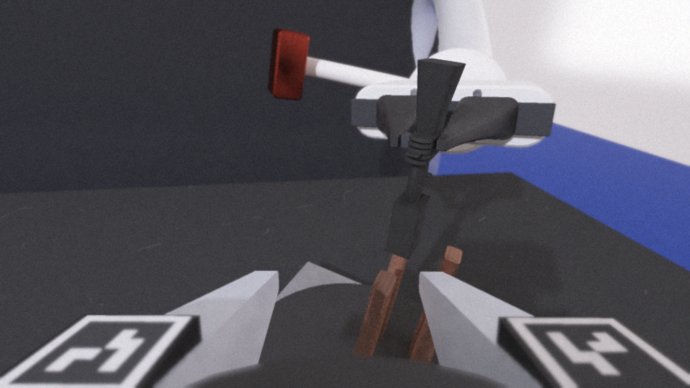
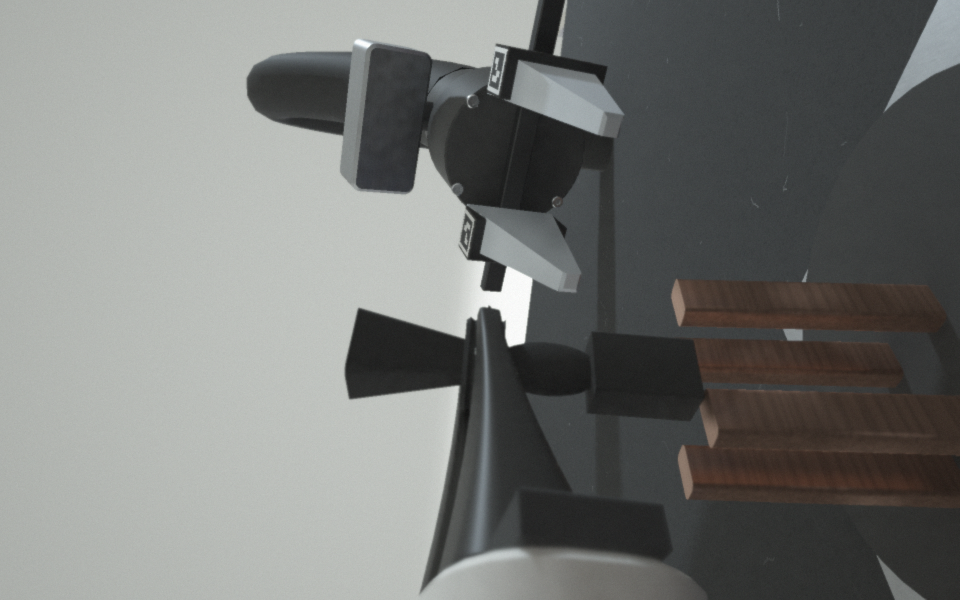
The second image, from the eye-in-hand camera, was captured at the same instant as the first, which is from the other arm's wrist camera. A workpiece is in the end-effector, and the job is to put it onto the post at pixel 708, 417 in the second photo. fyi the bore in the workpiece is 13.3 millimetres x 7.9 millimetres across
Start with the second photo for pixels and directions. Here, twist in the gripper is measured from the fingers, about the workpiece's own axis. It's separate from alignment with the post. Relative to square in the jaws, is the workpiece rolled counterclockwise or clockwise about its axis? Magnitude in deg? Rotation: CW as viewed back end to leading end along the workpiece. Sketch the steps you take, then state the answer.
Across its leading end, its midline runs from (686, 351) to (697, 410)
Square in the fingers, that would run from (685, 353) to (698, 408)
So it's rolled about 6° clockwise
So: clockwise, 6°

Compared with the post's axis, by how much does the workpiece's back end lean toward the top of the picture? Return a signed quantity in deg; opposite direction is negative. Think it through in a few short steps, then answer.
Leading end at (691, 380)
50 mm back along its center line: (483, 363)
If it were straight, that would be at (483, 374)
The difference has a component of 10.6 px toward the top of the picture
At about 4.19 px/mm, that's 10.6 / 4.19 = 2.5 mm
Its back end leans asin(2.5 / 50) = 3° that way, so its leading end points toward the bottom of the picture
So: 3

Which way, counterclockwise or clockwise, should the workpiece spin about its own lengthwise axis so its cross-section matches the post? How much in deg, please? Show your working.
Across its leading end, its midline runs from (686, 351) to (697, 410)
Matched to the post, that would run from (685, 353) to (698, 408)
So it's rolled about 5° clockwise
So: counterclockwise, 5°

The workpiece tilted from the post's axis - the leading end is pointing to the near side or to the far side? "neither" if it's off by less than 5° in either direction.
neither

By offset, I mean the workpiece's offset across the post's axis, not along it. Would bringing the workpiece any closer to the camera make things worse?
No

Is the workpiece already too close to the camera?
No

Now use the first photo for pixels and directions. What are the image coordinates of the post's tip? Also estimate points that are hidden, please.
(406, 237)

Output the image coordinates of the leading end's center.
(402, 246)

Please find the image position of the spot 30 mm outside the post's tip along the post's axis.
(422, 182)

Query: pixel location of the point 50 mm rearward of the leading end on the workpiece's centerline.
(424, 143)

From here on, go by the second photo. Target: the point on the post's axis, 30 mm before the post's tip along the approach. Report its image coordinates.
(575, 413)

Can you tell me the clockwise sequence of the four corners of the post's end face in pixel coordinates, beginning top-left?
(706, 385), (719, 432), (710, 451), (698, 404)

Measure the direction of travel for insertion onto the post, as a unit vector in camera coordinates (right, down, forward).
[1.00, 0.02, -0.02]

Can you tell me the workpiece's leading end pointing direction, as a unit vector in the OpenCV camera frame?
[1.00, 0.08, 0.01]

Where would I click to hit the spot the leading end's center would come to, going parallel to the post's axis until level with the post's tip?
(697, 380)

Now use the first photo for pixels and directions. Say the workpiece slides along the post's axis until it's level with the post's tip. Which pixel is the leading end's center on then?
(401, 248)
